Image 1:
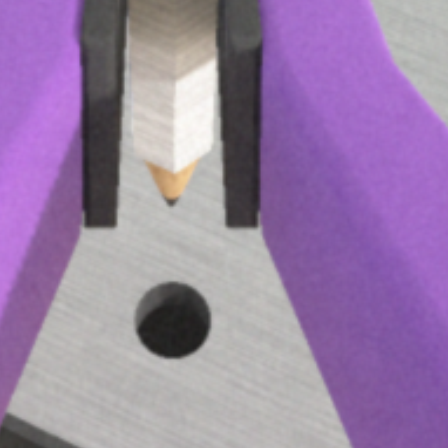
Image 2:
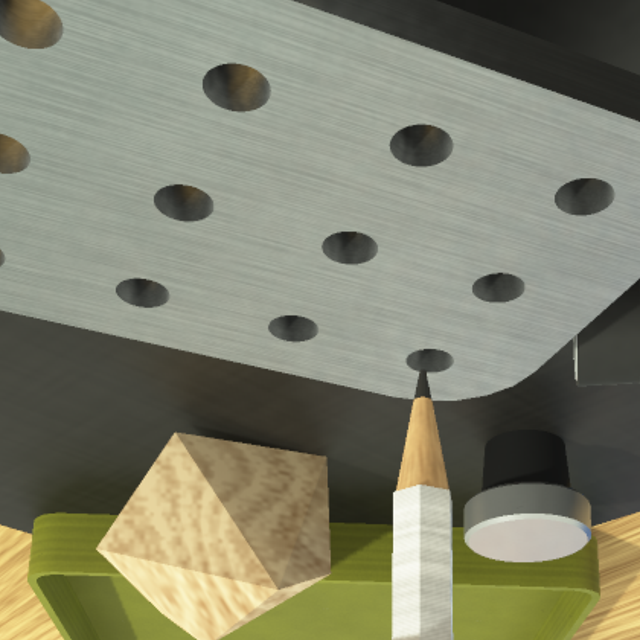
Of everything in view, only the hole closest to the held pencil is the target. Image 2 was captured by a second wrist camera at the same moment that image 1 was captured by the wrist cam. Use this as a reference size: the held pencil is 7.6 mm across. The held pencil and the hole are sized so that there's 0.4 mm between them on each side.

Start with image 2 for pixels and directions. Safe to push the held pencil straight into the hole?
Yes. It's lined up and straight, so slide it straight in.
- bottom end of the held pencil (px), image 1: [171, 203]
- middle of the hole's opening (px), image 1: [172, 320]
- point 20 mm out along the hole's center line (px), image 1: [172, 256]
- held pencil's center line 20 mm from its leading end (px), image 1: [171, 116]
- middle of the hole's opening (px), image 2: [421, 146]
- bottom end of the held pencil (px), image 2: [422, 370]
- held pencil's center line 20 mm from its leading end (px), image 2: [422, 521]
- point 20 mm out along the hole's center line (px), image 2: [421, 275]
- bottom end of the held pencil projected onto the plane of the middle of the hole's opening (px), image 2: [422, 147]
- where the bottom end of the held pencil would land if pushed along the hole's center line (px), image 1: [171, 316]
